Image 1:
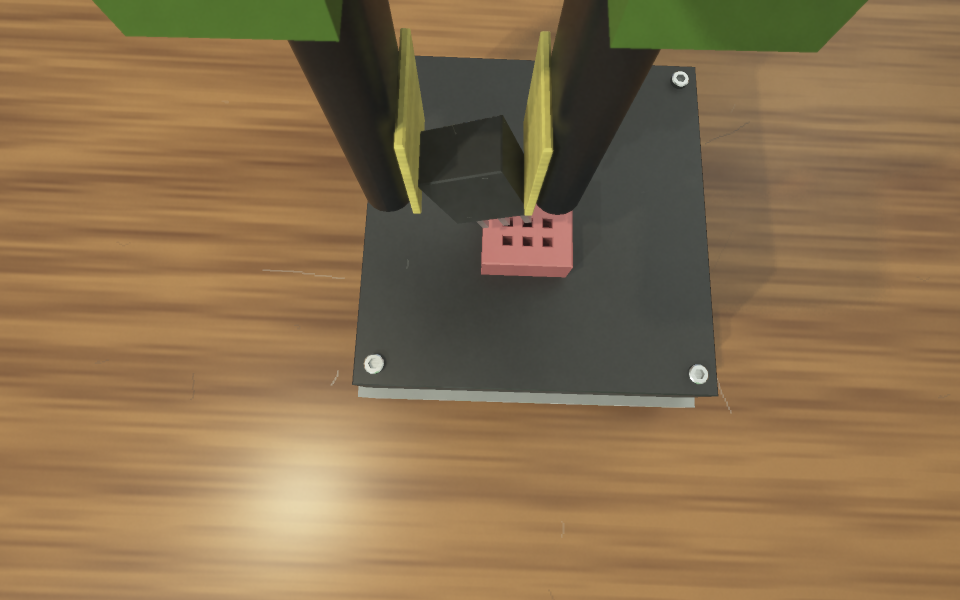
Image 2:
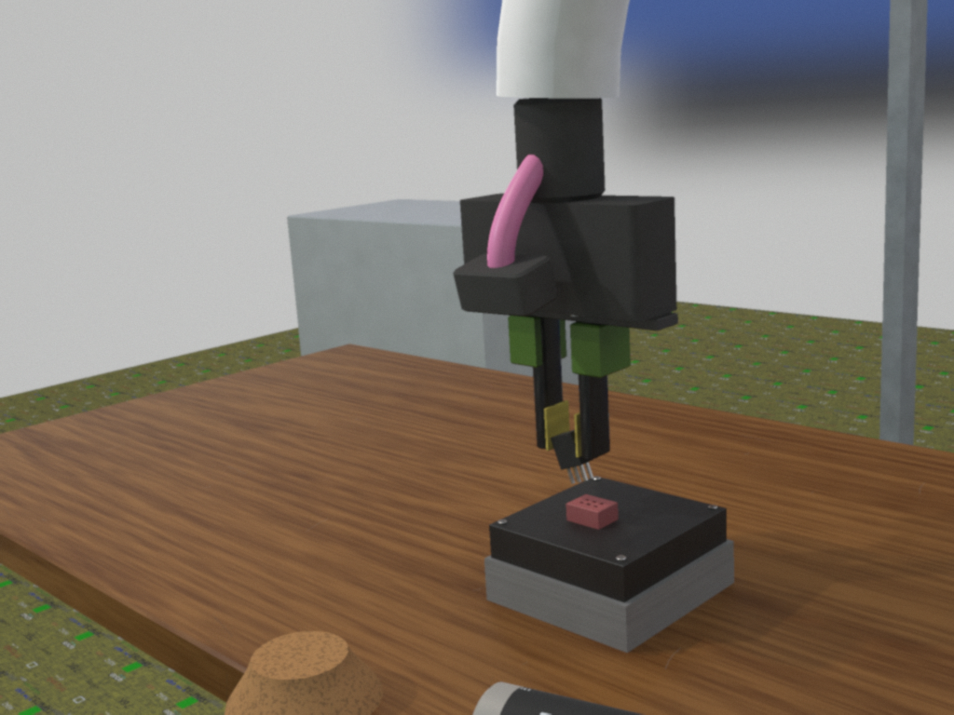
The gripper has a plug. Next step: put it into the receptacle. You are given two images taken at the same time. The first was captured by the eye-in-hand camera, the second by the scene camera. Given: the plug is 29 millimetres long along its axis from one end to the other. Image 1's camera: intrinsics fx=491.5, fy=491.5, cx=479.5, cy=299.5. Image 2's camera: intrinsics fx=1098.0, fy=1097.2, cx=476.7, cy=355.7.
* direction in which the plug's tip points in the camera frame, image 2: [0.31, 0.95, -0.04]
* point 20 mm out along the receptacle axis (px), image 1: (538, 199)
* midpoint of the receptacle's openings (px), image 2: (591, 502)
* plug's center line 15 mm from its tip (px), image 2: (574, 455)
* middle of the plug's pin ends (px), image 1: (506, 212)
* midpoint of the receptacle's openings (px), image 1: (528, 231)
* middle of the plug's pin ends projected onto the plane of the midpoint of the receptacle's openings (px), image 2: (583, 500)
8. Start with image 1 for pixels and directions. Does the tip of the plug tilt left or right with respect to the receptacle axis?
right
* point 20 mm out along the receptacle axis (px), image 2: (590, 469)
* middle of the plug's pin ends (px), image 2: (582, 480)
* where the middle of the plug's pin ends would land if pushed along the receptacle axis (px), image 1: (503, 229)
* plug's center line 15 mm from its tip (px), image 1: (484, 184)
